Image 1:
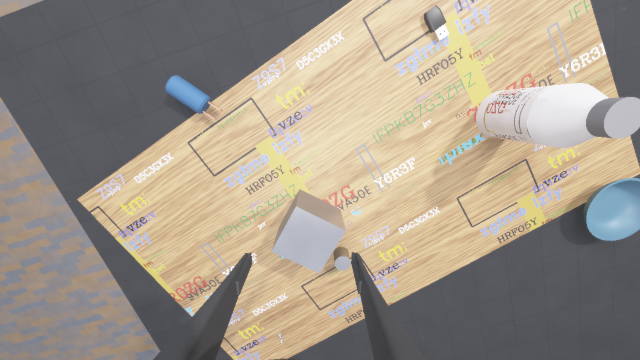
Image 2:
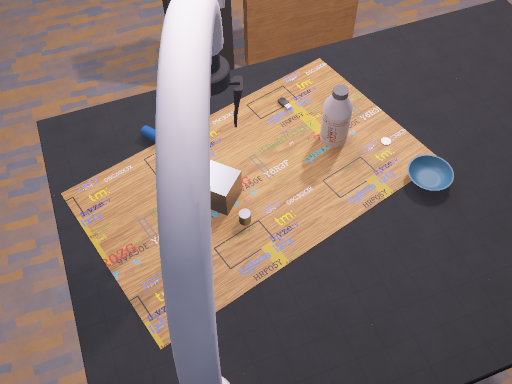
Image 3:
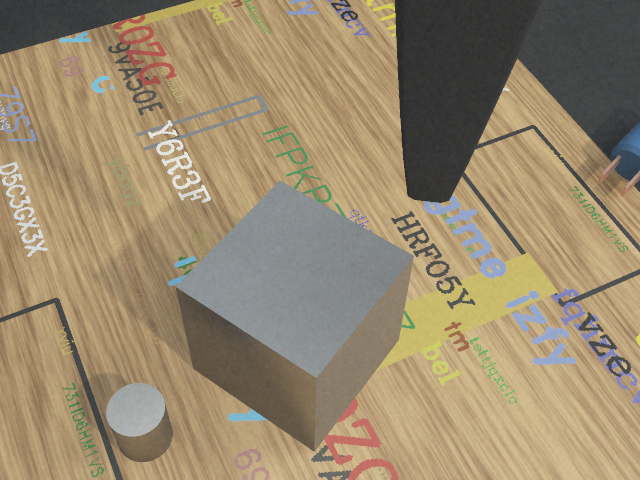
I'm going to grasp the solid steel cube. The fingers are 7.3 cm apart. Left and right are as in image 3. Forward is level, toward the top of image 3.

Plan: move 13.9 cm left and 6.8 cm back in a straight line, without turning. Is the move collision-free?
Yes.
